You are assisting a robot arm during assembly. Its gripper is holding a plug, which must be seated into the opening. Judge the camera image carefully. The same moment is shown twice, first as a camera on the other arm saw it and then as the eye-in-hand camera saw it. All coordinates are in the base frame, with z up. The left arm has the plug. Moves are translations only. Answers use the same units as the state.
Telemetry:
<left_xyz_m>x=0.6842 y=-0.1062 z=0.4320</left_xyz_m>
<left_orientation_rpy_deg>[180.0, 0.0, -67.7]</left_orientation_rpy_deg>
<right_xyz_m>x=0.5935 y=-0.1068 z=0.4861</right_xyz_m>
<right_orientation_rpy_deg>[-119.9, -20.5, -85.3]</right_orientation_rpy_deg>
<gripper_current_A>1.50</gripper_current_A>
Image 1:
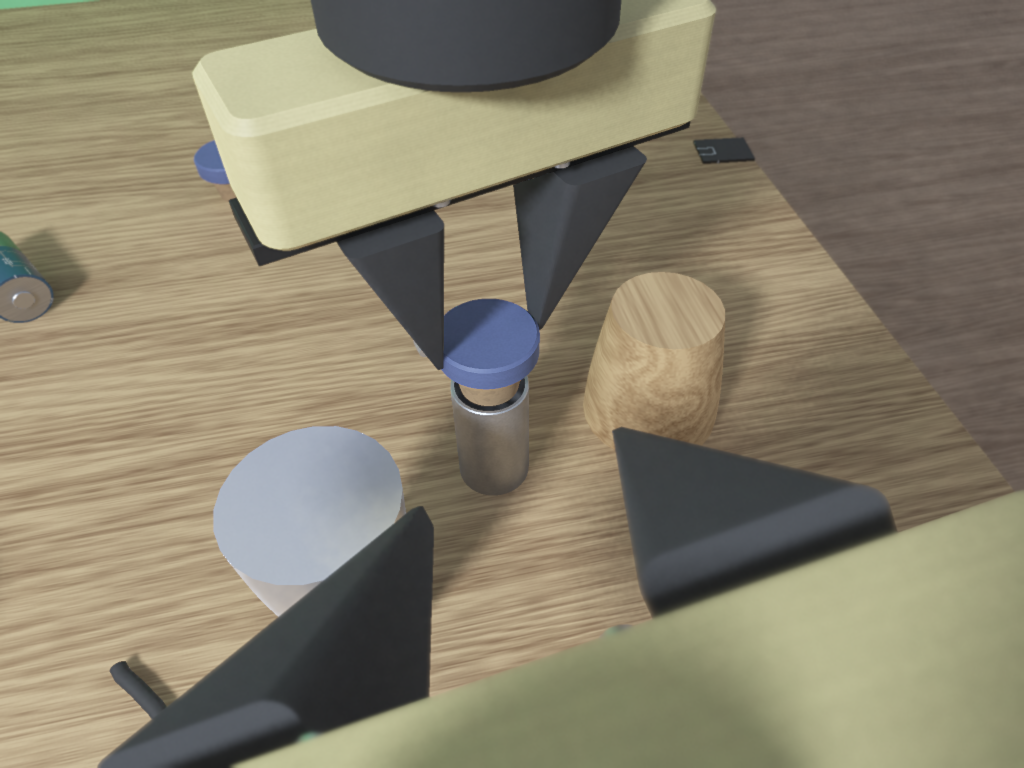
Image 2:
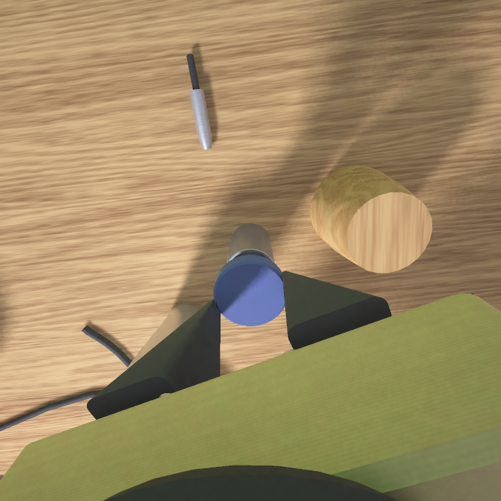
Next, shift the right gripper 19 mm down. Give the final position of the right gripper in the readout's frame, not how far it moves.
x=0.5935 y=-0.1068 z=0.4671
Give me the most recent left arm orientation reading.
[180.0, 0.0, -67.7]
